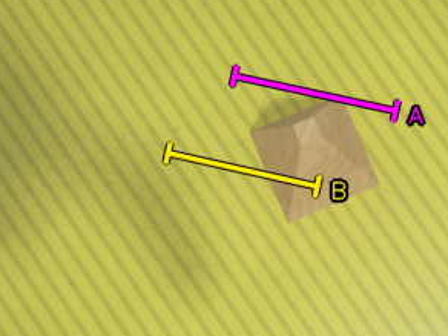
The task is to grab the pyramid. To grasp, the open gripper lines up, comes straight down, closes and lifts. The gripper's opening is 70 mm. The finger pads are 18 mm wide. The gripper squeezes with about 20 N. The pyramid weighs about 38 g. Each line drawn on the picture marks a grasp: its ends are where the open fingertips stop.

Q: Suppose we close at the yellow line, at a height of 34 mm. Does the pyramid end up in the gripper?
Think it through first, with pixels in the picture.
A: Open fingertips: [168, 153] and [317, 186]
Way in: a finger hits the pyramid at [321, 167].
Answer: No.
